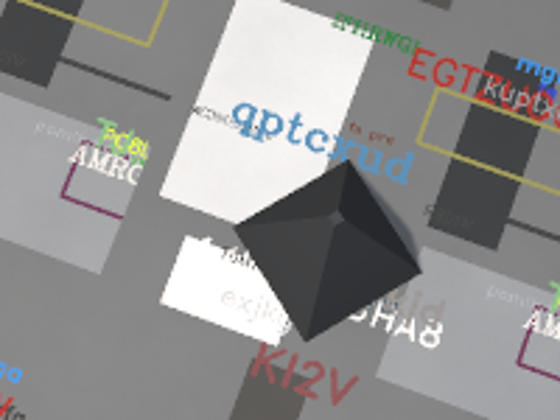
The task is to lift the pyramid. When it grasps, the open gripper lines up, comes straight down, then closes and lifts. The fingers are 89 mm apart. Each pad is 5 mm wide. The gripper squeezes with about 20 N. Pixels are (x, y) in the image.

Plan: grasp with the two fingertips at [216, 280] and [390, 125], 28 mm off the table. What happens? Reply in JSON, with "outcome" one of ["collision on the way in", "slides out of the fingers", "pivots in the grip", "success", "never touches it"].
{"outcome": "slides out of the fingers"}
